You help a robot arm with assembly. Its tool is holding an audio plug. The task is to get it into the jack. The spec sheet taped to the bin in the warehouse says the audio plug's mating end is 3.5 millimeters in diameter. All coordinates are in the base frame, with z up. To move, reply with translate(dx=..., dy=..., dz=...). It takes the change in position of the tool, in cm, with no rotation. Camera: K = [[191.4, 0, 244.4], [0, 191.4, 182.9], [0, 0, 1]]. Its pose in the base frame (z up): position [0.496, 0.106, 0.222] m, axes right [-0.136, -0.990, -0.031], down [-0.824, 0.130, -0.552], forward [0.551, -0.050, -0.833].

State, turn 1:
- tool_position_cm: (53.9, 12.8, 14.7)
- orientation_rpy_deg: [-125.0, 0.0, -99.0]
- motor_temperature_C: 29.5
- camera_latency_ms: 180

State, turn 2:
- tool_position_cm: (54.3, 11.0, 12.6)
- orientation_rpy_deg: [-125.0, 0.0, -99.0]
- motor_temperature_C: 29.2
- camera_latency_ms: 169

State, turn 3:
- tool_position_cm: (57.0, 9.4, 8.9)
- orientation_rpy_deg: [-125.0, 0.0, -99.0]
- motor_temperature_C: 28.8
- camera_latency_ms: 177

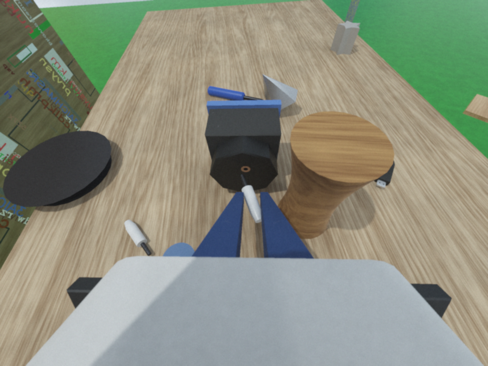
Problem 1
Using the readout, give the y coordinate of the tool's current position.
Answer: 9.4 cm
